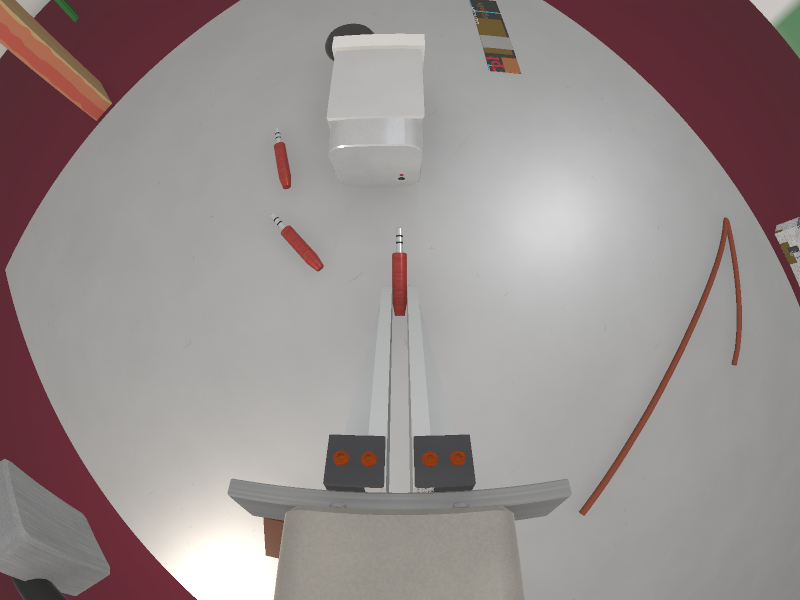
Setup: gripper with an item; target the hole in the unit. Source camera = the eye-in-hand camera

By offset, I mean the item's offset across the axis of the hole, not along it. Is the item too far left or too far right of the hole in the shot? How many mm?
Left, 1.2 mm
